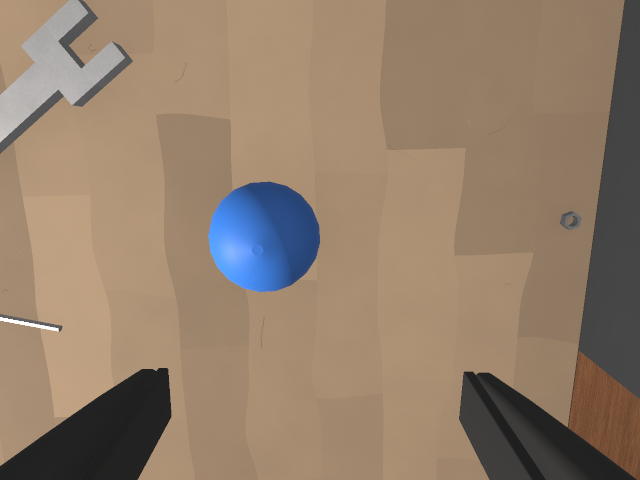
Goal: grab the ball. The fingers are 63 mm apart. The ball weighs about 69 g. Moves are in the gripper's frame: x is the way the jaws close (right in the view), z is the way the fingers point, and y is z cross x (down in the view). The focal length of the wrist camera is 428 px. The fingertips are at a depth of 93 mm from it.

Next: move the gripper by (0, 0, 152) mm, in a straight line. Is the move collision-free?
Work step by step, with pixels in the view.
Path of the gripper's tip: (315, 393) to (317, 239)
Height above the table: 178 mm to 26 mm
After 118 mm, a finger hits the ball at (251, 249).
Answer: No

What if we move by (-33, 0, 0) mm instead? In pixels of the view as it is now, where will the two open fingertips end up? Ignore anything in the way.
(17, 390) and (308, 393)

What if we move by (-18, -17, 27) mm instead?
(133, 279) and (368, 281)

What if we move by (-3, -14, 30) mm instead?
(191, 285) and (418, 288)
